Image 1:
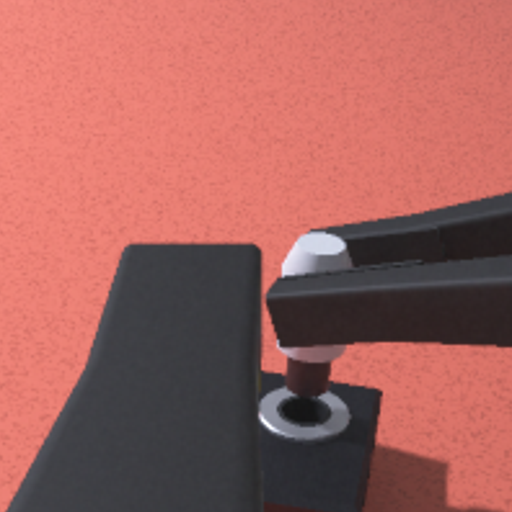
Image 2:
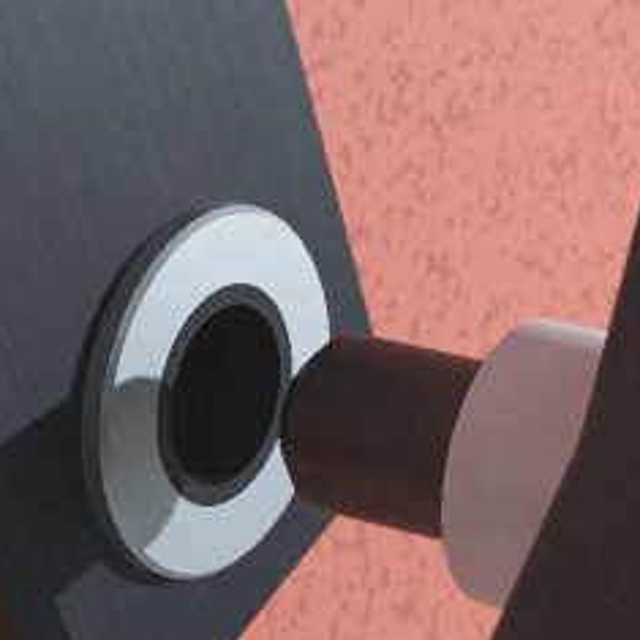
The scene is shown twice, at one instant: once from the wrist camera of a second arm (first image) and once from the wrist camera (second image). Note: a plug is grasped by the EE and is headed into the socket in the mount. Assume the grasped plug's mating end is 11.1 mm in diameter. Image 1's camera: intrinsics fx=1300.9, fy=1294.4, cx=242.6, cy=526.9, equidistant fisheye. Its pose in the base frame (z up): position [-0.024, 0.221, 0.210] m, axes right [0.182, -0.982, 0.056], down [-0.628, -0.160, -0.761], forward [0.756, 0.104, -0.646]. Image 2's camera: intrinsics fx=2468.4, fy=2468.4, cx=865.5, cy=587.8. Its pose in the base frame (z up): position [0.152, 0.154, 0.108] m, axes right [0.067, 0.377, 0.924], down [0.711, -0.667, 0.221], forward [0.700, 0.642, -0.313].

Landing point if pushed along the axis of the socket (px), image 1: (304, 410)
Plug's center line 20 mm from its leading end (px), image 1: (313, 322)
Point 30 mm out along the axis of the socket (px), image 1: (314, 310)
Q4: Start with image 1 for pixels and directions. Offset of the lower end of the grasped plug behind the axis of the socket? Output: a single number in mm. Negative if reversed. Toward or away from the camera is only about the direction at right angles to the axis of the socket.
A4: 0
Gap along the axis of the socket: 6 mm
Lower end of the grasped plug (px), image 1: (306, 390)
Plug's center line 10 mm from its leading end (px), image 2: (458, 449)
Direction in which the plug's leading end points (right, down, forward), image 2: [-0.92, -0.22, 0.31]
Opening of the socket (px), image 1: (304, 410)
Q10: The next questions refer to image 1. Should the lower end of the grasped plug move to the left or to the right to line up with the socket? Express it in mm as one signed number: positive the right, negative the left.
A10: 0
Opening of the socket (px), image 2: (226, 395)
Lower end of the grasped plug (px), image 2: (315, 416)
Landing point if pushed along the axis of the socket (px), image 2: (226, 395)
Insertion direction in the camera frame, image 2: [-0.92, -0.22, 0.31]
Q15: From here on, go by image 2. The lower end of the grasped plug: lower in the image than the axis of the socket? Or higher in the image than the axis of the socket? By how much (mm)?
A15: 0 mm
